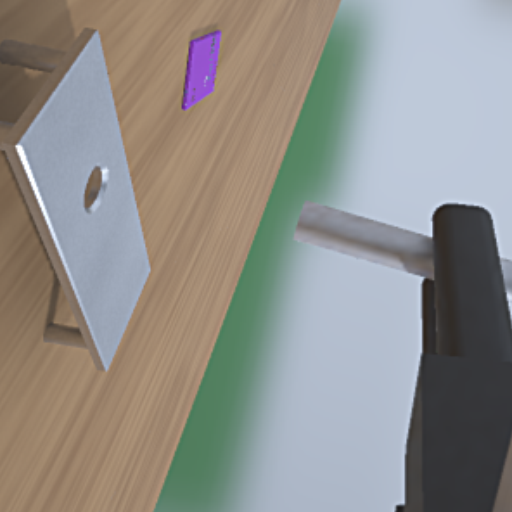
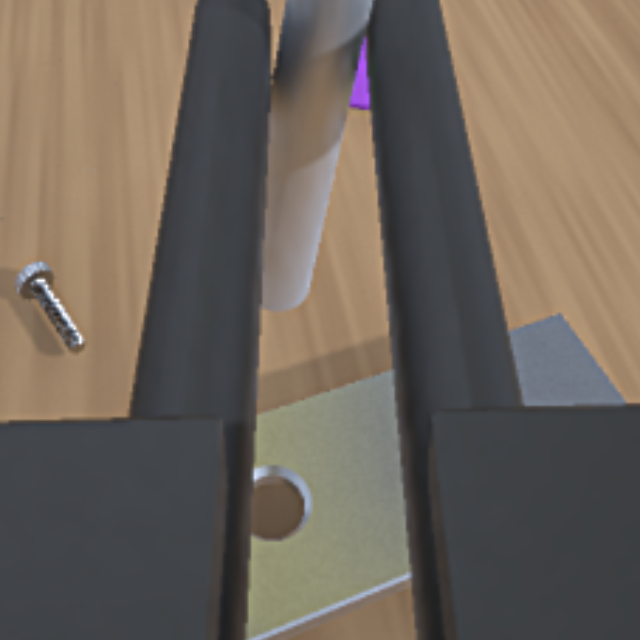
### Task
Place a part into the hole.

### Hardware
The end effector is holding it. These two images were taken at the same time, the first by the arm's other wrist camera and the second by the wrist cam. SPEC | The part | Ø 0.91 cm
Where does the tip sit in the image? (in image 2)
[273, 281]
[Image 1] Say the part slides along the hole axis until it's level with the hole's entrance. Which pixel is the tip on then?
[96, 182]
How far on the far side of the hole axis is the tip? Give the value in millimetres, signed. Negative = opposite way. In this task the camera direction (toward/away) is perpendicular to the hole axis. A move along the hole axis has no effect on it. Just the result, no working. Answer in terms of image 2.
0.0
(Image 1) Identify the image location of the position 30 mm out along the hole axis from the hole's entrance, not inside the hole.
[231, 212]
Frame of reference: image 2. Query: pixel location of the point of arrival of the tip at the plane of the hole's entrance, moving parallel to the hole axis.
[262, 502]
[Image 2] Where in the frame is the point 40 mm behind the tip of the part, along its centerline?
[323, 30]
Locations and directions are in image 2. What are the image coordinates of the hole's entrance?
[272, 502]
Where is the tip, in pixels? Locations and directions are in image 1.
[299, 219]
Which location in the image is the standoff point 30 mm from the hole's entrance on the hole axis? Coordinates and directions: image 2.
[280, 363]
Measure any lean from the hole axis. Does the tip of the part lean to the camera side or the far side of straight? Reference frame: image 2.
It leans to the far side, by 2°.
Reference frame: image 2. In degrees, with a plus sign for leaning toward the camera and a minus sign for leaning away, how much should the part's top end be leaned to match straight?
-2°
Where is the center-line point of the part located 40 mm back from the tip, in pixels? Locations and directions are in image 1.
[469, 269]
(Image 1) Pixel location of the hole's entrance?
[96, 187]
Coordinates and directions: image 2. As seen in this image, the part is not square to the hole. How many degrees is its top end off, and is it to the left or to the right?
6 degrees, to the right
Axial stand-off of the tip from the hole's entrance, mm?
45.4 mm
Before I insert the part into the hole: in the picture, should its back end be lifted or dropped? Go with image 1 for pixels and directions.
Lifted
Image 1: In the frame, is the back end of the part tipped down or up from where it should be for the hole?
down
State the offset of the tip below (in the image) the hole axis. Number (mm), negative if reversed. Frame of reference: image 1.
-1.2
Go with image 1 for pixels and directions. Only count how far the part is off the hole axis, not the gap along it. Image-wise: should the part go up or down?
Down
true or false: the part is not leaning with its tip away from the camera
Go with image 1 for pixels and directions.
true
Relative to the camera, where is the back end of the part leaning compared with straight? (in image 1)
Away from the camera
